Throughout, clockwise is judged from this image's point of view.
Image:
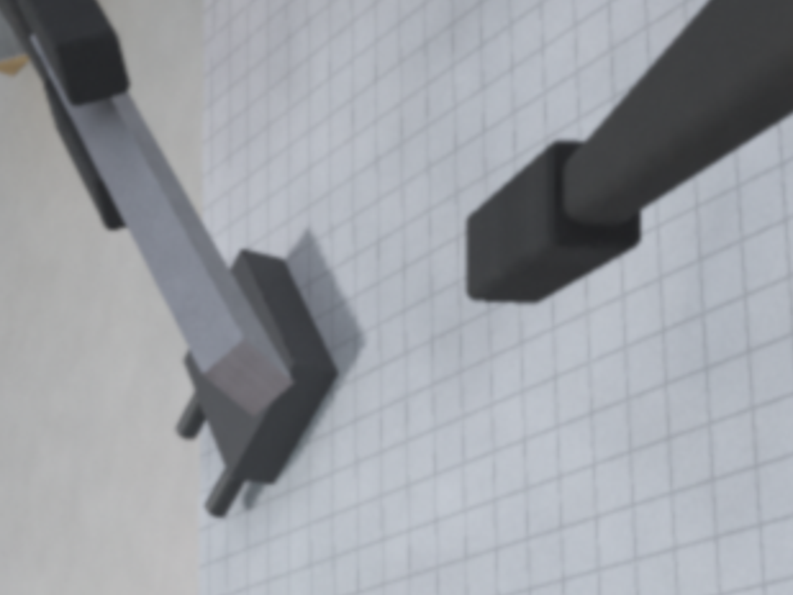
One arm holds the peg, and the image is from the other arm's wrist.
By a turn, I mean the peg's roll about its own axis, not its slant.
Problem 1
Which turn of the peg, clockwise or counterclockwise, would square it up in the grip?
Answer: Clockwise
